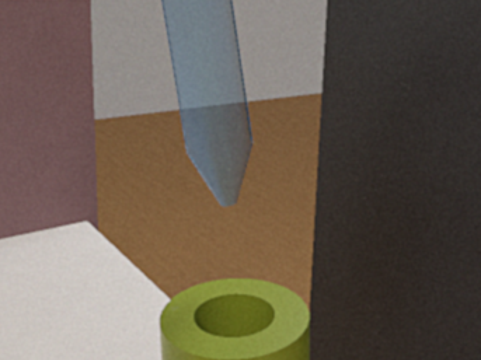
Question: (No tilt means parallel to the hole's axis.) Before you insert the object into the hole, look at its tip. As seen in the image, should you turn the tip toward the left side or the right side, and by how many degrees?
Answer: The left side, 7 degrees
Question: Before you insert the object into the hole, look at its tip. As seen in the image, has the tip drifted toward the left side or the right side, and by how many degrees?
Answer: The right side, 7 degrees
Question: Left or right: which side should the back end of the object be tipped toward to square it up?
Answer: Right
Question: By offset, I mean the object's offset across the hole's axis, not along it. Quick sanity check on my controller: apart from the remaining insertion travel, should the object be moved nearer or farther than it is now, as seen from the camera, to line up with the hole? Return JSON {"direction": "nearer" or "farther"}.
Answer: {"direction": "nearer"}
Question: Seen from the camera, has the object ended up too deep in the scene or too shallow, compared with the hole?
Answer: Too deep
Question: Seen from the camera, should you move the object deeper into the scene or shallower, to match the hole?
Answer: Shallower
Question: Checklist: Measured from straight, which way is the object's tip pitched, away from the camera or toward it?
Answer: The tip is pitched 2° toward the camera.
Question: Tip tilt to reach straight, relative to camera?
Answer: 2° away from the camera.
